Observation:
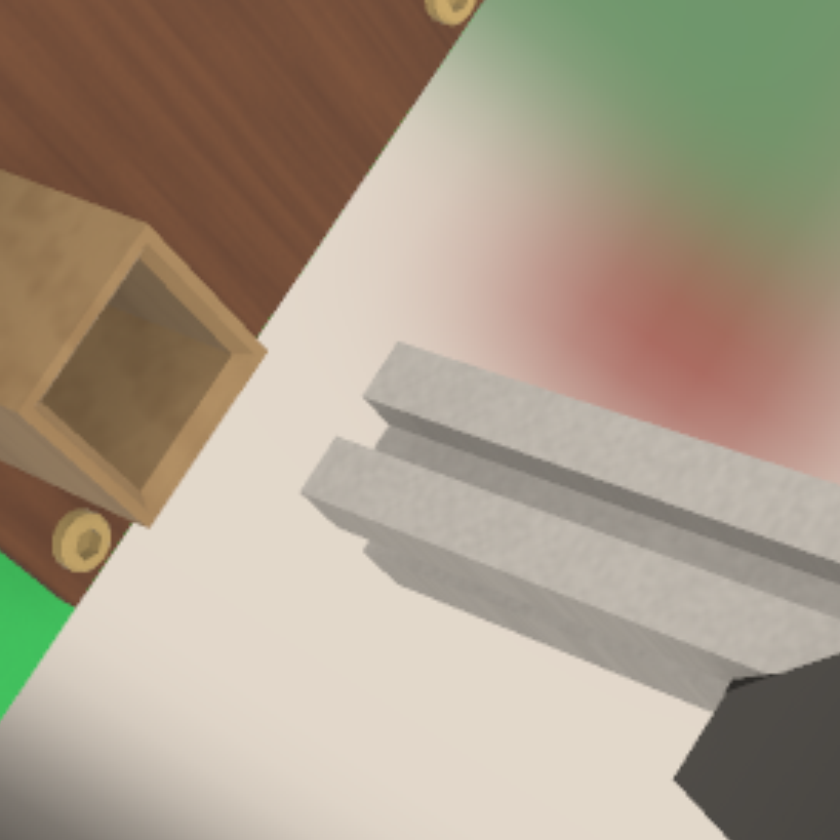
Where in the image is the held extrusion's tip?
(397, 465)
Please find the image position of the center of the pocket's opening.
(148, 380)
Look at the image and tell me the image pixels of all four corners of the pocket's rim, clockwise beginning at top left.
(147, 261), (240, 357), (148, 495), (49, 404)
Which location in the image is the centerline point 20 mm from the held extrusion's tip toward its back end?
(568, 527)
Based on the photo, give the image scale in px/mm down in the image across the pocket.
11.2
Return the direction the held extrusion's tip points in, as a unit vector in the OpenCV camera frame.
[-0.73, -0.32, 0.60]
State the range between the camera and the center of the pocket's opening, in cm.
24.3 cm
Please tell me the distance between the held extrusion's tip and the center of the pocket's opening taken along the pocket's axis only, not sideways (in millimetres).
30.3
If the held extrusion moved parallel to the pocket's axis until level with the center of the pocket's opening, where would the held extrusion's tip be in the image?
(160, 367)
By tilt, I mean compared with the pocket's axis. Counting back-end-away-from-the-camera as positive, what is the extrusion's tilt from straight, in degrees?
-4 degrees
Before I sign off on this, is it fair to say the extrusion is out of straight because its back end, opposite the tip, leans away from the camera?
No
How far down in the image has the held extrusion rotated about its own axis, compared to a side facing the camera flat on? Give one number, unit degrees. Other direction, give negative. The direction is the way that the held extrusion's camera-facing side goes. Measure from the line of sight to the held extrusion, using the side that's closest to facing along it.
-18
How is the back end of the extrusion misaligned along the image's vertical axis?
Tilted up
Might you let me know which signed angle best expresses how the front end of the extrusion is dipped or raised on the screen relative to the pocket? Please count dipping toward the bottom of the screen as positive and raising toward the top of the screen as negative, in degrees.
+2°
